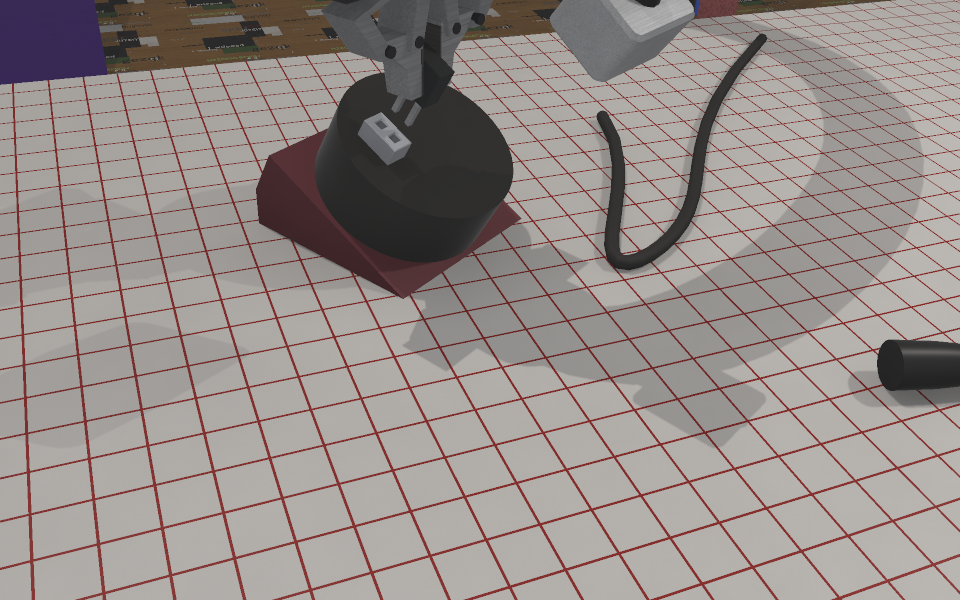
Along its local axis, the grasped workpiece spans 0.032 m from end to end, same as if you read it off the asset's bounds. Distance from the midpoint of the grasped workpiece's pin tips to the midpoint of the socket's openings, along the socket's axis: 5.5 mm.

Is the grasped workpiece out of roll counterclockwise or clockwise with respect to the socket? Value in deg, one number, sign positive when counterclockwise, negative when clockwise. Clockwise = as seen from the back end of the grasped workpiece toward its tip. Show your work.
Across its tip, its midline runs from (393, 108) to (409, 125)
Matched to the socket, that would run from (393, 108) to (410, 125)
So it's rolled about 2° clockwise
Final answer: -2
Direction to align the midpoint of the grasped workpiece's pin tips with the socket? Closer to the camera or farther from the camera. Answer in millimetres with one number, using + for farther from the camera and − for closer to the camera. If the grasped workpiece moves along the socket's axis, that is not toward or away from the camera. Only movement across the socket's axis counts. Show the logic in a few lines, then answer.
Tip at (401, 116), socket at (388, 131)
Gap along the axis ≈ 5.5 mm
Pushed straight in, it lands at (396, 125)
Its miss has a component of 8.6 px farther from the camera
Scale that way ≈ 1.64 px/mm
Offset = 8.6 / 1.64 = 5.2 mm
Final answer: -5.2
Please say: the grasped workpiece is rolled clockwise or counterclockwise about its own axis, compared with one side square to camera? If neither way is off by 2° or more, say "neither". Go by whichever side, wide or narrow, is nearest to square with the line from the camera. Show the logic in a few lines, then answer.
Across its tip, its midline runs from (393, 108) to (409, 125)
Square to the camera, that would run from (390, 110) to (412, 123)
So it's rolled about 26° clockwise
Final answer: Clockwise
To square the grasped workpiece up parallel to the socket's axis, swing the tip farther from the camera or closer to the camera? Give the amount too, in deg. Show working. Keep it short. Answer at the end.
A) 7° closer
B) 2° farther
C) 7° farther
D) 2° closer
Tip at (401, 116)
30 mm back along its center line: (430, 63)
If it were straight, that would be at (429, 64)
The difference has a component of 1.6 px farther from the camera
At about 1.61 px/mm, that's 1.6 / 1.61 = 1.0 mm
Its back end leans asin(1.0 / 30) = 2° that way, so its tip points closer to the camera
Final answer: B
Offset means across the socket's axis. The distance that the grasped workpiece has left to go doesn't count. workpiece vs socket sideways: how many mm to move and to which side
2.1 mm, left
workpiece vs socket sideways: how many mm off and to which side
2.1 mm, right
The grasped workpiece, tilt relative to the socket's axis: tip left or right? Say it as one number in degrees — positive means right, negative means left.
-1
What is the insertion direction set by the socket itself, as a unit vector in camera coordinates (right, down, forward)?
[-0.41, 0.54, 0.74]
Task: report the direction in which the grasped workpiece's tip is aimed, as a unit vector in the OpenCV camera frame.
[-0.43, 0.55, 0.71]
